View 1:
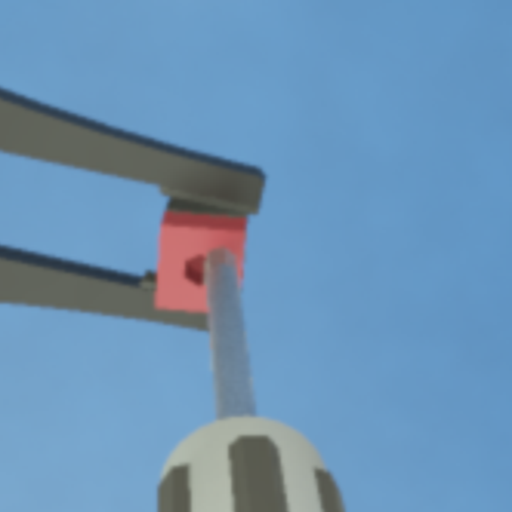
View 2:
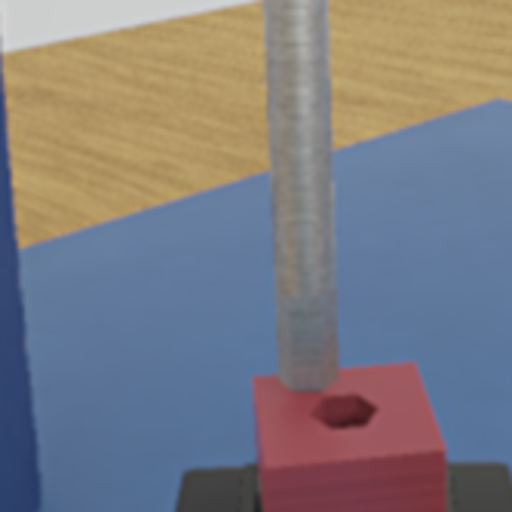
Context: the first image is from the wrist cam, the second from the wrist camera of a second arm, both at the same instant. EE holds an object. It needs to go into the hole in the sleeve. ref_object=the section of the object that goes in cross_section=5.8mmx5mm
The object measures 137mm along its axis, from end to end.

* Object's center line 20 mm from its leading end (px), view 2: [301, 183]
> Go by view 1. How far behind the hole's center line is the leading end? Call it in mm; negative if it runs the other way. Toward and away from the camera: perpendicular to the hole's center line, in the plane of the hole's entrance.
-3.3
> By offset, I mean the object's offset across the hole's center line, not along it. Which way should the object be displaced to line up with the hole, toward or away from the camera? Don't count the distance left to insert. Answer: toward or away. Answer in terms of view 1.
away
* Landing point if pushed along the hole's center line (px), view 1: [220, 257]
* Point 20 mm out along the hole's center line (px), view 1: [191, 311]
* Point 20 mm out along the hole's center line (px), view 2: [341, 218]
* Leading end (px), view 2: [308, 381]
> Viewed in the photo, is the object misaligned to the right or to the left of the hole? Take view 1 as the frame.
Right
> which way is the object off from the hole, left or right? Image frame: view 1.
right
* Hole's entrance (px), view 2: [344, 411]
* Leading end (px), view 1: [220, 259]
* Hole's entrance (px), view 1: [199, 270]
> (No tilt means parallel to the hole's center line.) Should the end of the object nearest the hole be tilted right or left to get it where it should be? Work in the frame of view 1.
right
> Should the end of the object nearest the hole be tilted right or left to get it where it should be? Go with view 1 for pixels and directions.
right
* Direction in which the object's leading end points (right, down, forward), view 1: [-0.08, -0.37, 0.93]
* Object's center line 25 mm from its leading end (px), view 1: [225, 312]
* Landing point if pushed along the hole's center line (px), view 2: [309, 394]
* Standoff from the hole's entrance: 1.3 mm
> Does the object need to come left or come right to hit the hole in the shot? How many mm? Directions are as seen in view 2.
Right, 3.4 mm
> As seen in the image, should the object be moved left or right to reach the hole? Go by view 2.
Right
